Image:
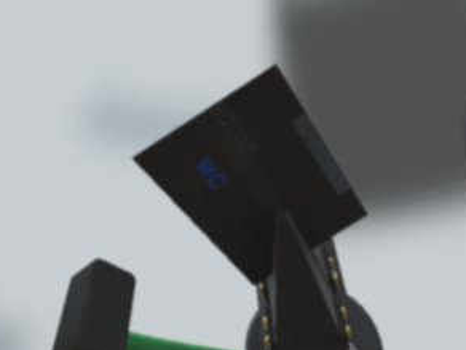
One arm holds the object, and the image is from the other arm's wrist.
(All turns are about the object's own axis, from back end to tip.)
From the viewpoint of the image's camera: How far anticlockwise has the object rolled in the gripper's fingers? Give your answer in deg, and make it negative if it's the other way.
15
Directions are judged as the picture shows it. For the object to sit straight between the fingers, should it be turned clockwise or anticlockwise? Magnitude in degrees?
15° clockwise
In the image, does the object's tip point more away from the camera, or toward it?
Toward
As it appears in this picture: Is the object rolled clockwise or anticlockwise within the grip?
Anticlockwise
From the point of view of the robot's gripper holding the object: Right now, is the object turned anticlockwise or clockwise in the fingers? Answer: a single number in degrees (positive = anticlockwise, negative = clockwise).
-15
